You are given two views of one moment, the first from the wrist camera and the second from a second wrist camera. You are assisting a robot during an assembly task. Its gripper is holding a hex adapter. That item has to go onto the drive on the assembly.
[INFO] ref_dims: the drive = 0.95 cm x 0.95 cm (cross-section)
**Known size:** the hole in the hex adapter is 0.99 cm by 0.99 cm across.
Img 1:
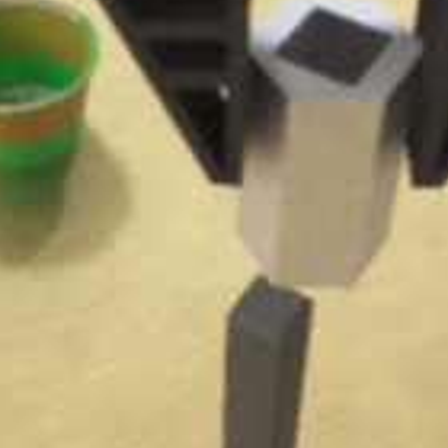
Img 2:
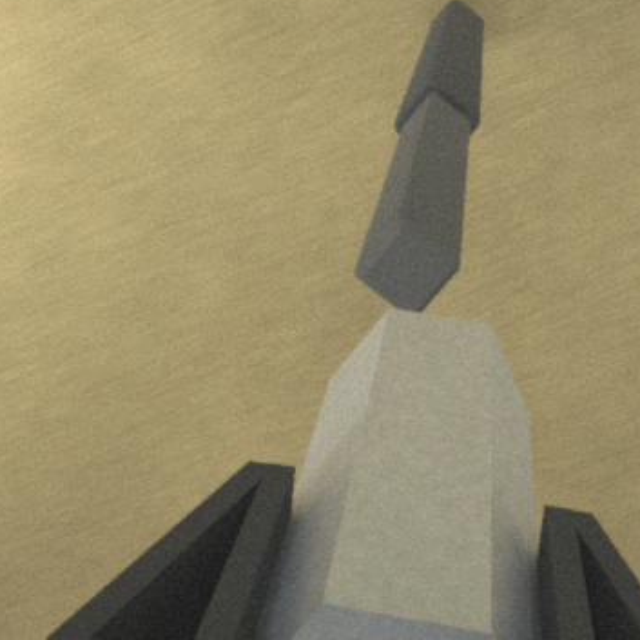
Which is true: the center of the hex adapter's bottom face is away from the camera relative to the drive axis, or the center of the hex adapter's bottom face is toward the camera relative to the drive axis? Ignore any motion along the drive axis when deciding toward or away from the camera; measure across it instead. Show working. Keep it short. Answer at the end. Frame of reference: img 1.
Img 1: leading end at (311, 237), drive at (270, 304)
Img 2: leading end at (428, 393), drive at (405, 274)
Let g be the gap along the axis, d the offset away from img 1's camera, and s the offset to the right in img 1
s ≈ 4.6 mm
In img 1 it looks 8.9 mm out along the axis: 0.6 g + 0.8 d - 0.02 s = 8.9
In img 2 it looks 10.2 mm out along the axis: 0.48 g - 0.88 d + 0.02 s = 10.2
Solving: g = 17.5 mm, d = -1.9 mm
Final answer: Toward
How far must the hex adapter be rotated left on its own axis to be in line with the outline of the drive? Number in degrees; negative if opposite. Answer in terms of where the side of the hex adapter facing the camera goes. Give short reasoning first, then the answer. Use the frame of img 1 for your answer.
Across its leading end, its midline runs from (254, 211) to (370, 264)
Matched to the drive, that would run from (255, 210) to (370, 265)
So it's rolled about 1° right
Final answer: 1
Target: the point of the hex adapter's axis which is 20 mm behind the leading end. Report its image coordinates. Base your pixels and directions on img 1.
(324, 123)
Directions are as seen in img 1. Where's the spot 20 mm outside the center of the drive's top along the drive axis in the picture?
(278, 210)
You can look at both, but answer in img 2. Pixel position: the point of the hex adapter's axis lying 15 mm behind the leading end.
(414, 516)
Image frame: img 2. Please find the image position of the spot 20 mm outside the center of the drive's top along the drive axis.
(383, 380)
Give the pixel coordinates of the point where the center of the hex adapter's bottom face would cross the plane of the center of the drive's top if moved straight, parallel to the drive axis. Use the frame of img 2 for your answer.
(439, 298)
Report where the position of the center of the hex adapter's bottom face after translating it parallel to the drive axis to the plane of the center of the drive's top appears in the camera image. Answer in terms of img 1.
(302, 319)
